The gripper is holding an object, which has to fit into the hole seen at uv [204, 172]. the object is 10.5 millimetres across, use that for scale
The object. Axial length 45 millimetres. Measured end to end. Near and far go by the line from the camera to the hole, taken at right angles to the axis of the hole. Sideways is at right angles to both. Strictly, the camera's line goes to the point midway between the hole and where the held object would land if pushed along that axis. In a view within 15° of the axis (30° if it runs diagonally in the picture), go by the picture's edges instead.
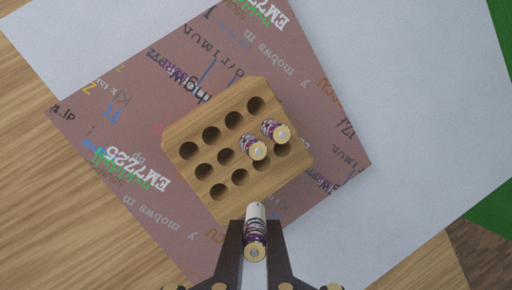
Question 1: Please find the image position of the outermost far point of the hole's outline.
[208, 180]

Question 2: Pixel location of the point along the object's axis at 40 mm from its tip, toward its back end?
[254, 247]

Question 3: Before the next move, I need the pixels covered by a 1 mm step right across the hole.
1.8

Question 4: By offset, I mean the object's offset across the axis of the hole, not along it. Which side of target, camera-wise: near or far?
Far.

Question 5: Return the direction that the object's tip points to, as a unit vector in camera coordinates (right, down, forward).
[0.00, -0.22, 0.98]

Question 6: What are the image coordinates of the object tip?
[255, 210]
